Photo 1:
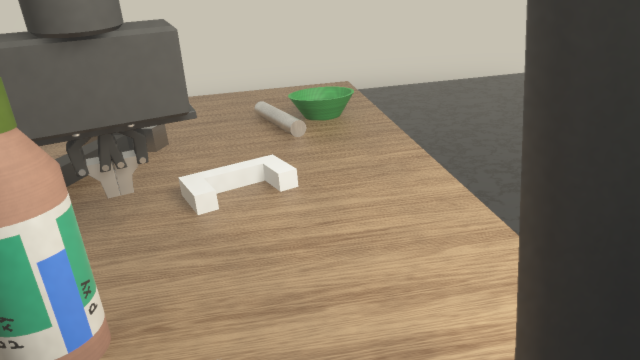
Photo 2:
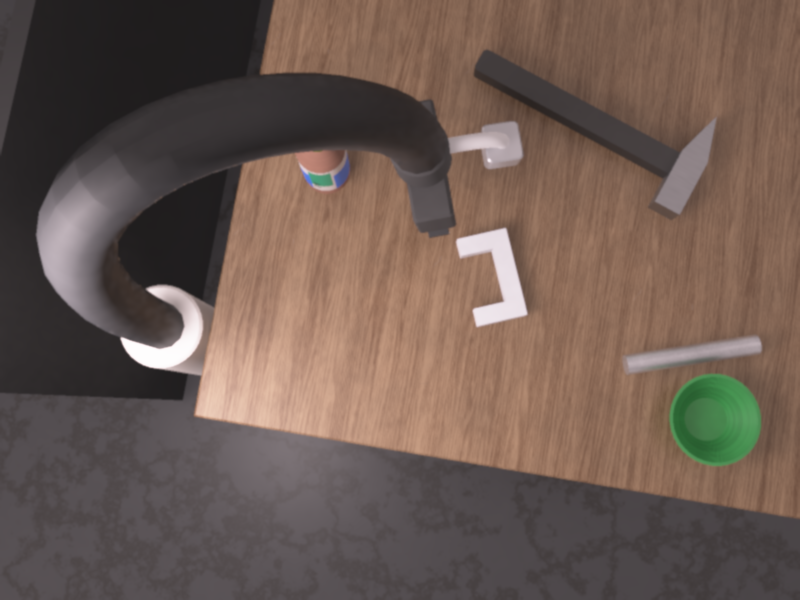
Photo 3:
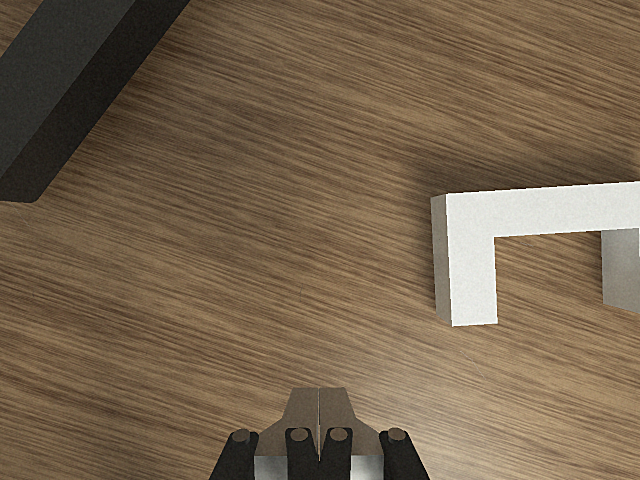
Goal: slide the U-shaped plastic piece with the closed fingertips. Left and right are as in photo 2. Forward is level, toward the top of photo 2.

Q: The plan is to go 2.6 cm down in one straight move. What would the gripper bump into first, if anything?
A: Nothing
